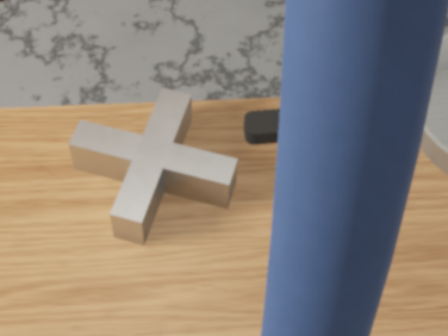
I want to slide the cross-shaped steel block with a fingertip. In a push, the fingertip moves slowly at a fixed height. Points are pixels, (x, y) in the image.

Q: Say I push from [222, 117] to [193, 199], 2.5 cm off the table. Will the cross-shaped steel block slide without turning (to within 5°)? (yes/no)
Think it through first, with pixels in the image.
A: In the image, it goes mostly down.
The center of mass is at [153, 164]. Projected to the push's height, it's at [153, 157].
The push's line passes right of the center of mass.
Pushing down, right of the center of mass, turns it clockwise.
Answer: no
